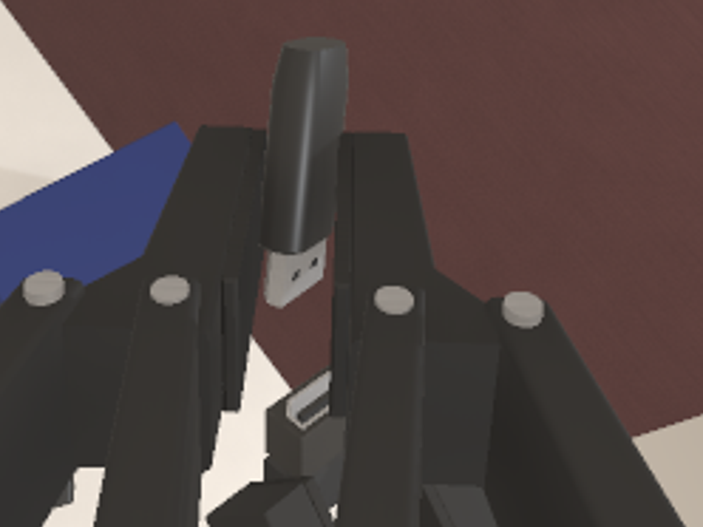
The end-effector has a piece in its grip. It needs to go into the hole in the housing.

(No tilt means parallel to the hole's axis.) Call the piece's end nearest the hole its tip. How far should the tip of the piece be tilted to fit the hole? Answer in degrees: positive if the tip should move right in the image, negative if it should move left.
+4.2°
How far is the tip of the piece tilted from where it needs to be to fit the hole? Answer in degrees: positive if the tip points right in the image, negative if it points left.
-4.2°
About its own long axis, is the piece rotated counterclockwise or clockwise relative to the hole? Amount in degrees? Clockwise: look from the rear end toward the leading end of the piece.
16.2 degrees counterclockwise
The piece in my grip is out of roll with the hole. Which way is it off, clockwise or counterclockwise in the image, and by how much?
Counterclockwise, by 16.2°.
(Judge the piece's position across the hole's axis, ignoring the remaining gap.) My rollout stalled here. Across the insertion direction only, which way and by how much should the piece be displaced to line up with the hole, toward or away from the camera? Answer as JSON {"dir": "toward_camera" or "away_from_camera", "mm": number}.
{"dir": "away_from_camera", "mm": 5.3}
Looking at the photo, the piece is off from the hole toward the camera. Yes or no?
Yes
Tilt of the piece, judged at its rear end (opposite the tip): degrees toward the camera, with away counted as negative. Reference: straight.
-13.1°
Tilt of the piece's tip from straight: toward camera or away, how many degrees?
Toward, 13.1°
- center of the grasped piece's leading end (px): [291, 289]
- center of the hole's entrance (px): [321, 395]
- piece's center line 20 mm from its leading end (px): [302, 173]
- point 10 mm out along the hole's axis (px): [323, 350]
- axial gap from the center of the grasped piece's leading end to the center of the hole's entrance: 27.1 mm
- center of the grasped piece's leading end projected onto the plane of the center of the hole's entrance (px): [289, 417]
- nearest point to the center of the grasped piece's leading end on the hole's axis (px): [325, 270]
